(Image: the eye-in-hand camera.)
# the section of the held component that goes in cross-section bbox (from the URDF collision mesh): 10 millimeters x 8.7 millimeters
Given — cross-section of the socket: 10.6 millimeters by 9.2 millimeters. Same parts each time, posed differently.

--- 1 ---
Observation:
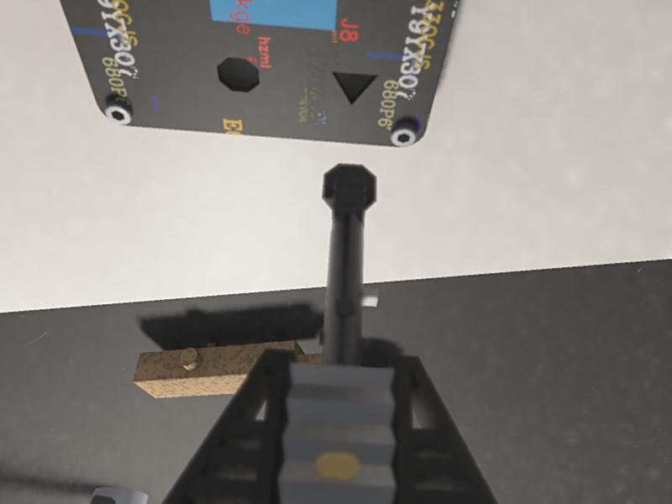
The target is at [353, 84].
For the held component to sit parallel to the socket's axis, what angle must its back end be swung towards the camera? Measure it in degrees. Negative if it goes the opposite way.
0.0
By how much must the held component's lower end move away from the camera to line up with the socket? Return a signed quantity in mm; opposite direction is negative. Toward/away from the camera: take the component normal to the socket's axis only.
2.0
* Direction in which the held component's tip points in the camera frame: [0.05, -0.82, 0.57]

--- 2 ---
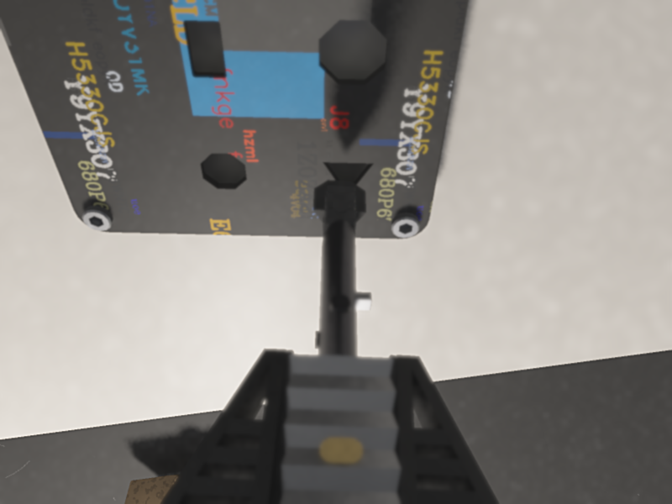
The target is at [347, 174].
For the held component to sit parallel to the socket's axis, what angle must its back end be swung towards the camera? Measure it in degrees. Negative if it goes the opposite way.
3.1
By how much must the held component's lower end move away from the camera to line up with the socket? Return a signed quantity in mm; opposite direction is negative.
1.1
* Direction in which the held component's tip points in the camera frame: [0.01, -0.75, 0.67]

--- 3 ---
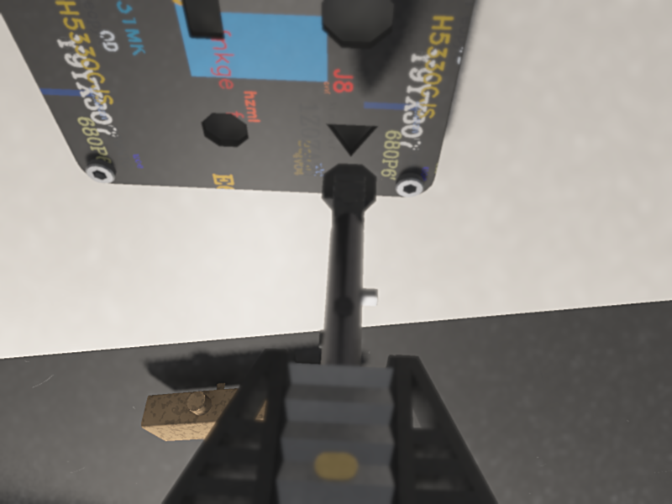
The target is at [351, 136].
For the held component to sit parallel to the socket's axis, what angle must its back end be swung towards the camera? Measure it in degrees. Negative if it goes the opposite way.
0.0
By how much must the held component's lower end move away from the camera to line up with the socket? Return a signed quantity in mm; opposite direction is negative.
0.0
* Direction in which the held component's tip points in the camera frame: [0.05, -0.82, 0.57]

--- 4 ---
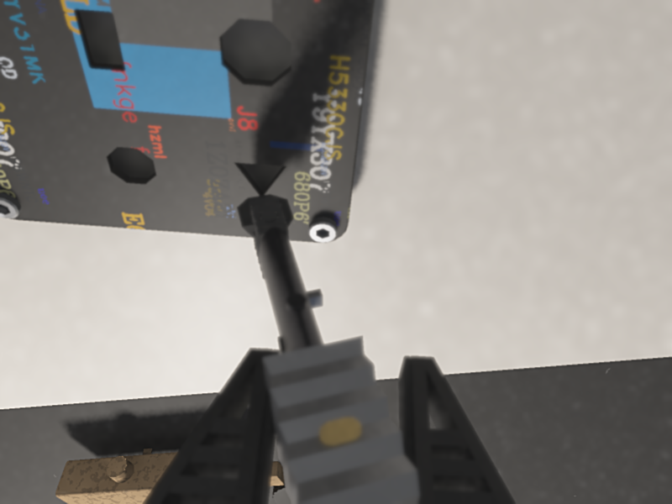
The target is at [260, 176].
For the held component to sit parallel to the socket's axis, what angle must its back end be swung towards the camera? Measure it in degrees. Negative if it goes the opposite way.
-8.1
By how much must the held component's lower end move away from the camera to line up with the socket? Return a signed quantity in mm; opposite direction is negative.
-4.1
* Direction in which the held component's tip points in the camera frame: [-0.27, -0.67, 0.69]

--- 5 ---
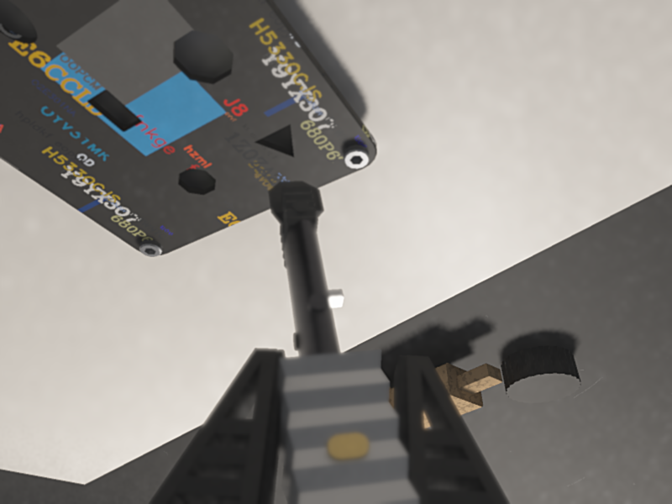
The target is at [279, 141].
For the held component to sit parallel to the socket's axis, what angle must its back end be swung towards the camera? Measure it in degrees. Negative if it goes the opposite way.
-5.8
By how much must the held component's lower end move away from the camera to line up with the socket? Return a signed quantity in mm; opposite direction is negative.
9.1
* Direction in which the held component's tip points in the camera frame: [-0.16, -0.74, 0.66]

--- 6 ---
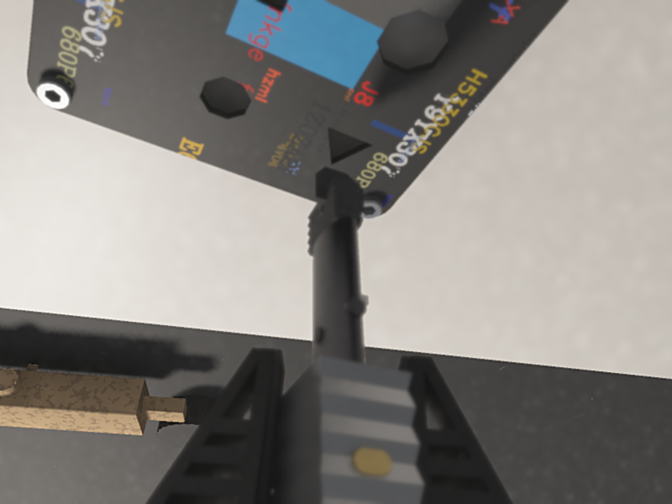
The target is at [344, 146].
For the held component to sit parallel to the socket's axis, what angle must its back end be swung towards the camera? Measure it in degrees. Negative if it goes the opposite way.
1.0
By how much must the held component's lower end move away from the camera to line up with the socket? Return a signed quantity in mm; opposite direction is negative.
1.2
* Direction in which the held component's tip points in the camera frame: [-0.02, -0.79, 0.61]
